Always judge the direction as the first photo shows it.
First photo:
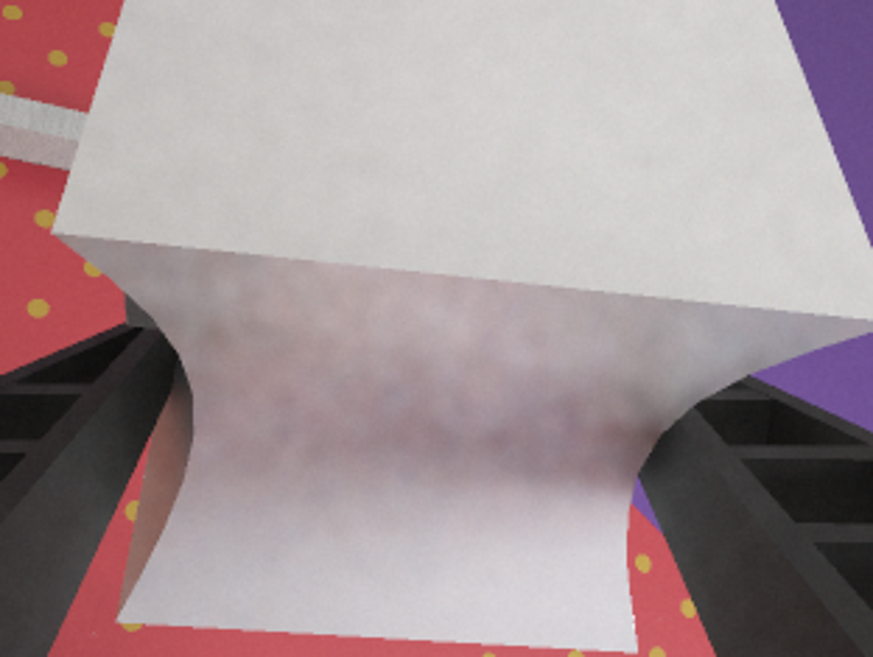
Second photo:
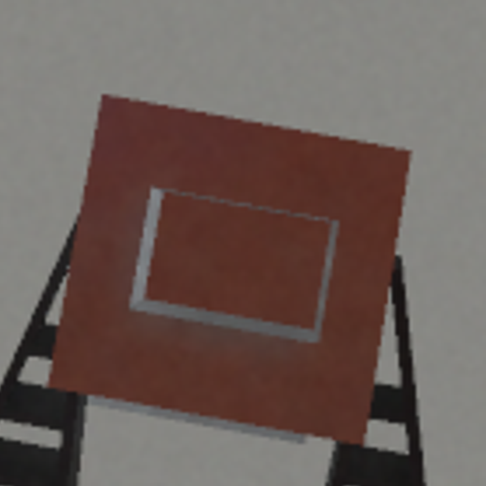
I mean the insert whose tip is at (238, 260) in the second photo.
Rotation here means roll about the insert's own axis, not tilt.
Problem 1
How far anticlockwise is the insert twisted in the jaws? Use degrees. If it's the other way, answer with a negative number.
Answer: -0.4
